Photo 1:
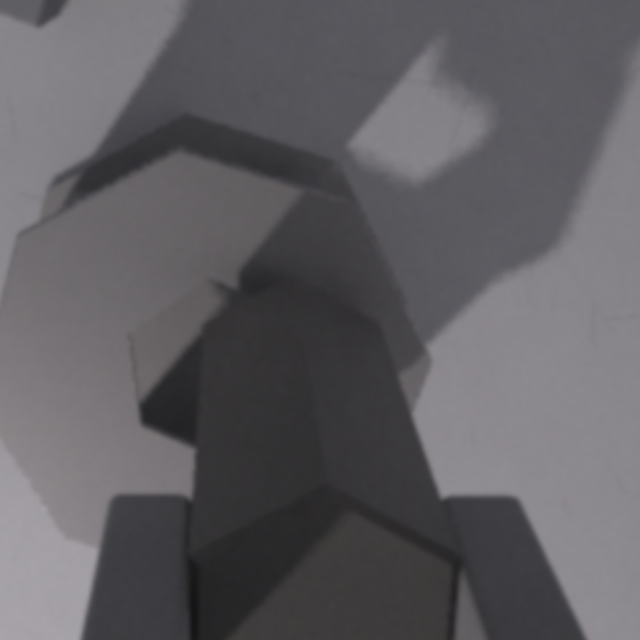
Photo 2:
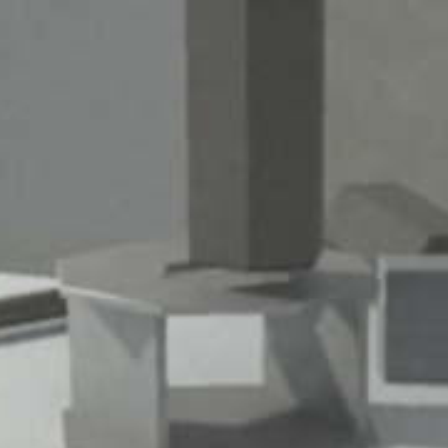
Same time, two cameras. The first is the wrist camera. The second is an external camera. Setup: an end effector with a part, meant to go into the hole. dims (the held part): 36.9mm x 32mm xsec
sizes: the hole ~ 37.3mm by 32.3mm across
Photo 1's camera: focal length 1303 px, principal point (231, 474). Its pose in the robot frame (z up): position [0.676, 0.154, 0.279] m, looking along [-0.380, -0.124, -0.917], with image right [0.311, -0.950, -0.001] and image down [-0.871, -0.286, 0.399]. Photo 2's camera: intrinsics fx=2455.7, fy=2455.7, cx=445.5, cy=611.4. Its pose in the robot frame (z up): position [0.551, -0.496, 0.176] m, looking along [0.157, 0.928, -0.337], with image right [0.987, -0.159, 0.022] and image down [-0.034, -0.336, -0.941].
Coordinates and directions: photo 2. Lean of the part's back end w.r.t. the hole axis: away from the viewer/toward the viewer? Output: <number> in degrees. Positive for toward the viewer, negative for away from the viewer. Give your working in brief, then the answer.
If it were straight, the part would be seen about 78° from end-on
It's seen about 78° from end-on
Its back end leans 78 - 78 = 0°
Answer: 0

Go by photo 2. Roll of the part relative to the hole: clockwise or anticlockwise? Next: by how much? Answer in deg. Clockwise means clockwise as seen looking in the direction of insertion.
5° clockwise

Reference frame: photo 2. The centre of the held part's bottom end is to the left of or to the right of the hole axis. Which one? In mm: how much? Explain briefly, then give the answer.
Tip at (257, 259), hole at (227, 272)
Gap along the axis ≈ 5.7 mm
Pushed straight in, it lands at (257, 281)
Its miss has a component of 29.9 px to the right
Scale that way ≈ 3.92 px/mm
Offset = 29.9 / 3.92 = 7.6 mm
Answer: 7.6 mm right

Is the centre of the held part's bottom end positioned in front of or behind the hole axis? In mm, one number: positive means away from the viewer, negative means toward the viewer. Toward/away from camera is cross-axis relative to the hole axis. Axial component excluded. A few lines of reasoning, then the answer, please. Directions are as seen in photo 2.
Photo 2: tip at (257, 259), hole at (227, 272)
Photo 1: tip at (290, 369), hole at (219, 373)
Let g be the gap along the axis, d the offset away from photo 2's camera, and s the offset to the right in photo 2
s ≈ 7.6 mm
In photo 2 it looks 3.3 mm out along the axis: 0.98 g + 0.21 d = 3.3
In photo 1 it looks 13.2 mm across the axis (right is positive): -0.93 d + 0.36 s = 13.2
Solving: g = 5.8 mm, d = -11.3 mm
Answer: -11.3

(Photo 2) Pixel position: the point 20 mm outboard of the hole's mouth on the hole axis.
(226, 195)

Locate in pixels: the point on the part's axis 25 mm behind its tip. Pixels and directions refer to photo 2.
(256, 160)

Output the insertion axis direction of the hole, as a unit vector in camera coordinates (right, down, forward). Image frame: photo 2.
[-0.02, 0.94, 0.34]

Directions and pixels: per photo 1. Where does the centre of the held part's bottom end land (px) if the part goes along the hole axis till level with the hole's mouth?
(289, 359)

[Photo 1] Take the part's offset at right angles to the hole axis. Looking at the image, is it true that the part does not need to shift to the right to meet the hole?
Yes

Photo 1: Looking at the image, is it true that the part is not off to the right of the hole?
No

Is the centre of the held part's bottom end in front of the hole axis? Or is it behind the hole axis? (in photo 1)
In front

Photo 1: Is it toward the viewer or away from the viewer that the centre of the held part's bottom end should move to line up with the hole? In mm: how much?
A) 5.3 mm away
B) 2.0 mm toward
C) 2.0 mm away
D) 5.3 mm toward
C
